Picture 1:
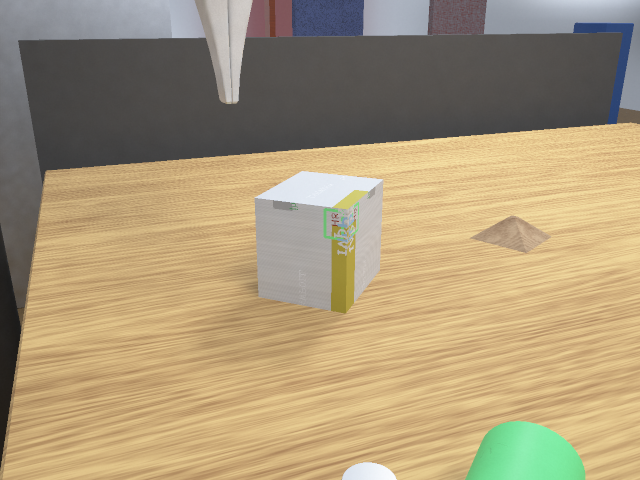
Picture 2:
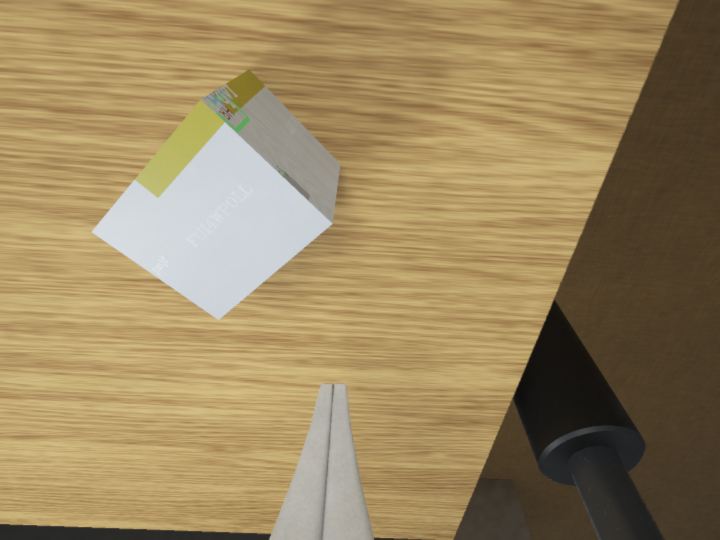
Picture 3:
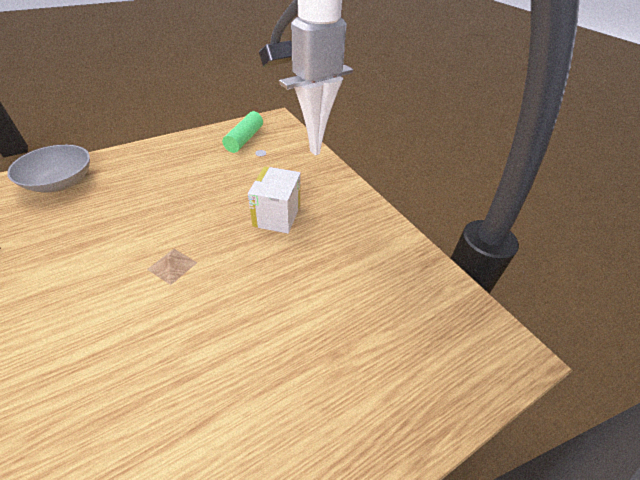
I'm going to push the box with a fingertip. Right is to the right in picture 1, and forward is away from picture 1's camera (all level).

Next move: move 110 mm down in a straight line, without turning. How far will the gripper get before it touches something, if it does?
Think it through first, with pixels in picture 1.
Path of the gripper's tip: [228, 102] to [236, 252]
Height above the table: 131 mm to 21 mm
Nothing is in the way.
Answer: All the way
